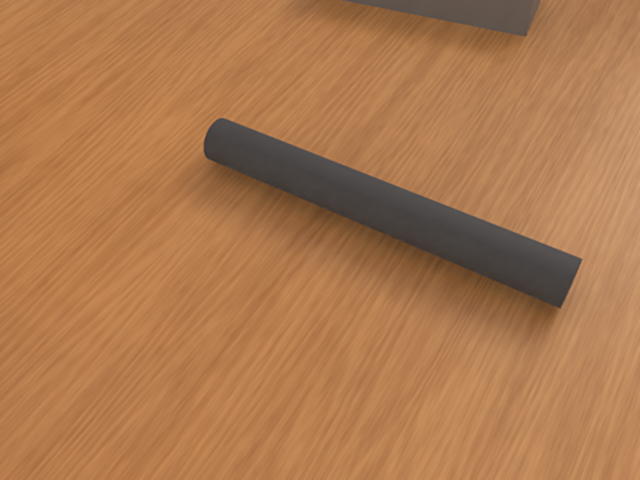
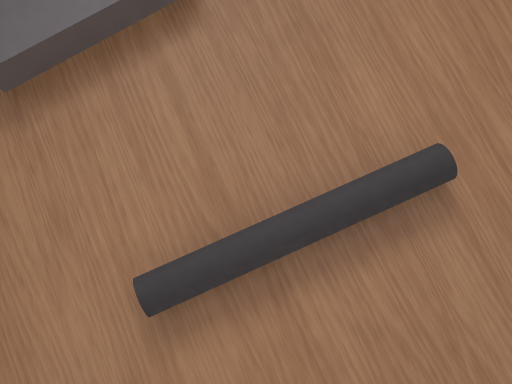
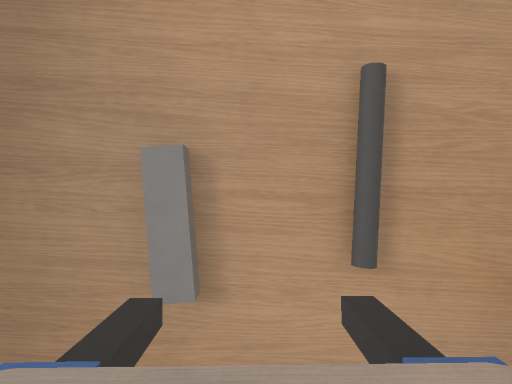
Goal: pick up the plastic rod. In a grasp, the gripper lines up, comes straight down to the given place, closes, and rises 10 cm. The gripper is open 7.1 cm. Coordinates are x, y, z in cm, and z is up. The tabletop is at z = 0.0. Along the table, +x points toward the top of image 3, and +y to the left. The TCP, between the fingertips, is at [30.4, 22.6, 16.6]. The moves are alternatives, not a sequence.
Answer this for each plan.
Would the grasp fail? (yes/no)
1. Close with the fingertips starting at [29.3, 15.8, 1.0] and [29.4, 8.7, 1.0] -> no
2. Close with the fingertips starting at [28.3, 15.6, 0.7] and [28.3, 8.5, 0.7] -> no
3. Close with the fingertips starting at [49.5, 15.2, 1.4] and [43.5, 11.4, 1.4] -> yes
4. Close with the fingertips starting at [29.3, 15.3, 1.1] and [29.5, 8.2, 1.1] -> no
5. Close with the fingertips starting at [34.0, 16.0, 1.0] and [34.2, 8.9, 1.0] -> no
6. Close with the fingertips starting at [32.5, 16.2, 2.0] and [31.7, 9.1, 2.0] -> yes
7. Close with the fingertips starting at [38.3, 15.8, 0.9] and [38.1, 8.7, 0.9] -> no
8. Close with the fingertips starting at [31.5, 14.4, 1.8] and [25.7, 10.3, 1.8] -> yes
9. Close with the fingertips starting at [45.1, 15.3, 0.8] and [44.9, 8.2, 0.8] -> no
